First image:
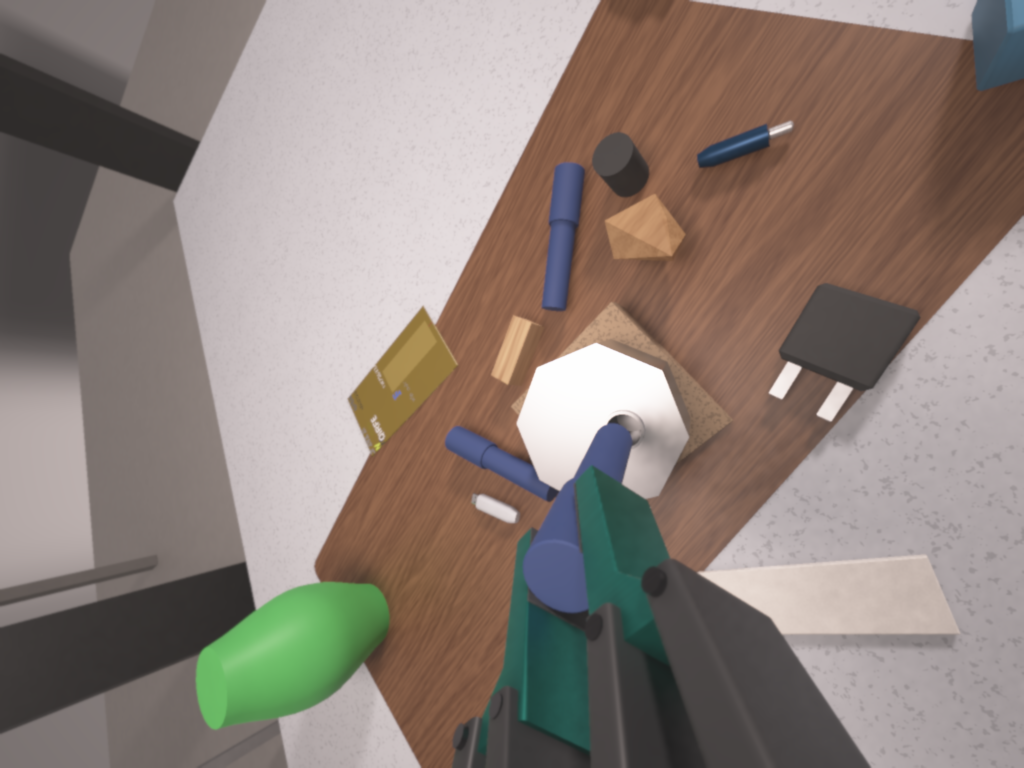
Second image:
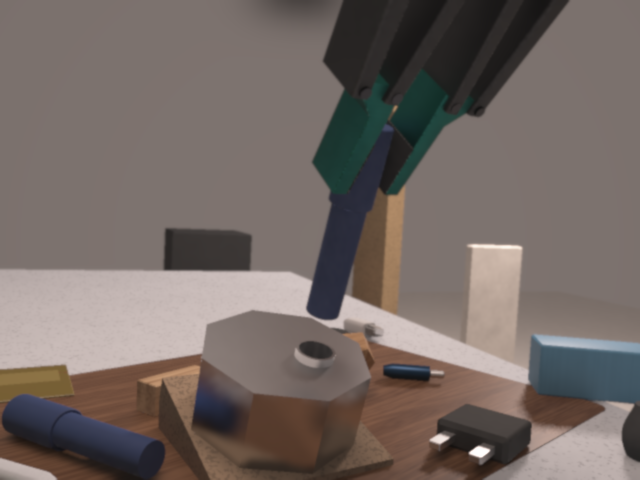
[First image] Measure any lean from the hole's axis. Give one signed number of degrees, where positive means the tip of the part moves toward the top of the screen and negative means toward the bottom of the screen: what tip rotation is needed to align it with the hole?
-4
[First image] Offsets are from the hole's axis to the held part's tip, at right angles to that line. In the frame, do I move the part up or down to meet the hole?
down
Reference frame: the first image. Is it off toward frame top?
Yes
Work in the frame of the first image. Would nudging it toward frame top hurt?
Yes
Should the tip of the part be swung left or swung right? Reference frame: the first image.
It should be swung right.
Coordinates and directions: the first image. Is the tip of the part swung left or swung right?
It's swung left.
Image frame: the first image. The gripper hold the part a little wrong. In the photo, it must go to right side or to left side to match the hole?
Right side
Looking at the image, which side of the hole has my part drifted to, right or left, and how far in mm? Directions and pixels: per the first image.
Left, 1 mm
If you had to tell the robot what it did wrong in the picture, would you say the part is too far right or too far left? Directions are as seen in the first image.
I'd say it's too far left.
